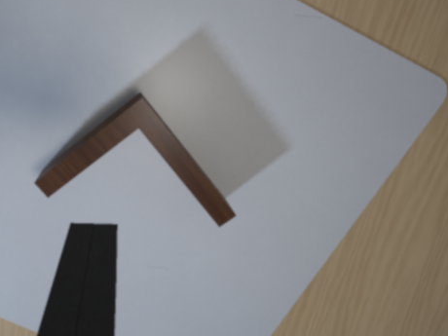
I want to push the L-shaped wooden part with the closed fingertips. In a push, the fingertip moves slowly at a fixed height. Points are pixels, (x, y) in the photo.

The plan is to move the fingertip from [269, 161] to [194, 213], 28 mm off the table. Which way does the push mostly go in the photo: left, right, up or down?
left

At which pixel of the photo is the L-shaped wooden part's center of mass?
[139, 155]

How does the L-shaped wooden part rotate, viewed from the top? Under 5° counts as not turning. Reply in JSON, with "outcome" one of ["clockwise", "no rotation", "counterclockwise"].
{"outcome": "clockwise"}
